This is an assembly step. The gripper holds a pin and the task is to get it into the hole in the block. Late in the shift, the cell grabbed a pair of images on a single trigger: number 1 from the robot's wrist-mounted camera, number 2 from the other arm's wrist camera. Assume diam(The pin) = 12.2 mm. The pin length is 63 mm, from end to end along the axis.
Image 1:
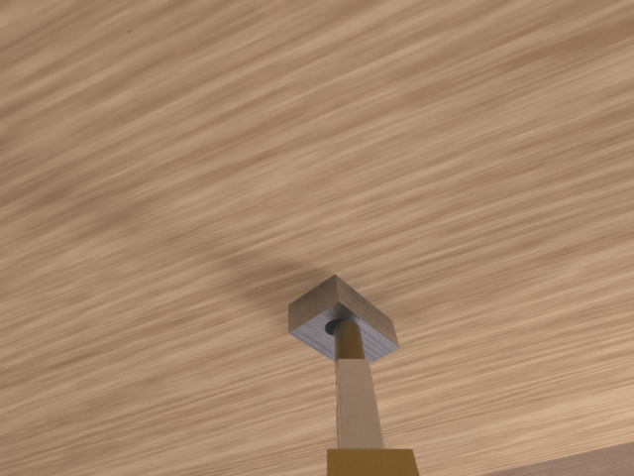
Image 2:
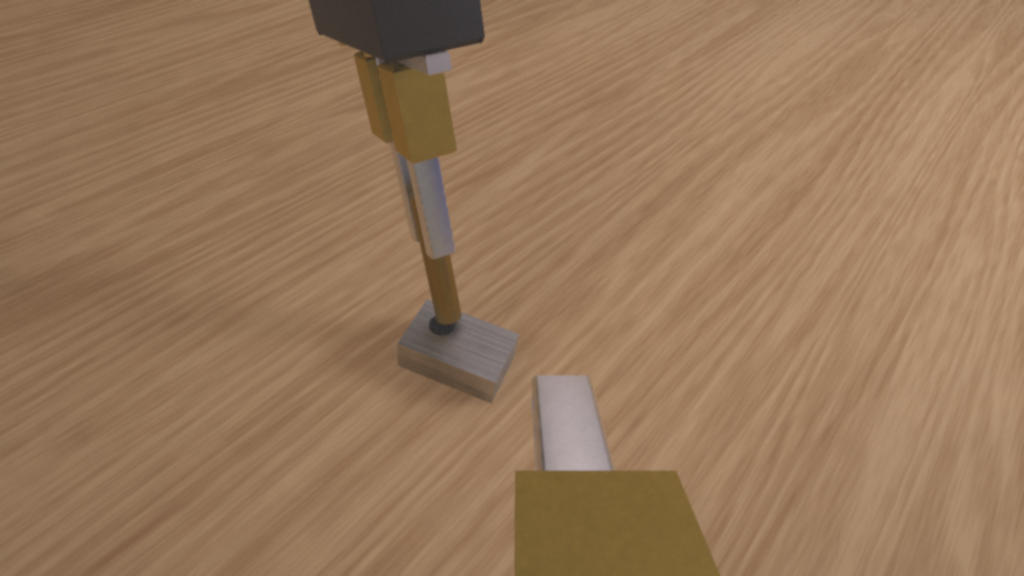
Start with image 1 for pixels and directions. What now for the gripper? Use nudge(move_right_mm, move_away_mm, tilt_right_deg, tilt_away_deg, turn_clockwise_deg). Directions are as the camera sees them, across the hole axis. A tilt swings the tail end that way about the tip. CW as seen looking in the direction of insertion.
nudge(-4.0, 0.3, 2, 21, 0)
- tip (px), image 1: (347, 332)
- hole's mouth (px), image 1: (337, 327)
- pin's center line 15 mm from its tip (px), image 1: (349, 351)
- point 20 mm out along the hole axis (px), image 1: (342, 366)
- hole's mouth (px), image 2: (441, 325)
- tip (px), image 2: (448, 316)
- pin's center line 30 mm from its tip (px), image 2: (437, 261)
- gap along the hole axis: 0.34 cm
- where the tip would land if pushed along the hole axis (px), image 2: (448, 321)
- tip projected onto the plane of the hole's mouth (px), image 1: (346, 326)
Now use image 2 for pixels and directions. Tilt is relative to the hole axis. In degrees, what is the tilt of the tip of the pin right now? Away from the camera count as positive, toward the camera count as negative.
-17°
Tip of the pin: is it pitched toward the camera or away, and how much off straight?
Toward, 17°
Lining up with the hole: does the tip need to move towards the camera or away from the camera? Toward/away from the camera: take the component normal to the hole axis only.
towards
